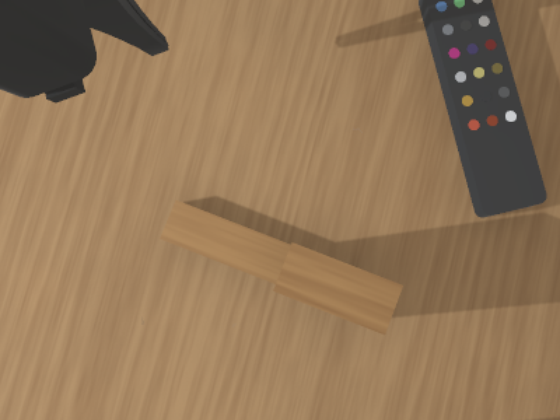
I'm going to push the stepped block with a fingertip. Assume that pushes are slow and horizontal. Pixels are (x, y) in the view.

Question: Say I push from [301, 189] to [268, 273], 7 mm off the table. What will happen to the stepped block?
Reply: It slides, and turns counterclockwise by about 25° (seen from above).
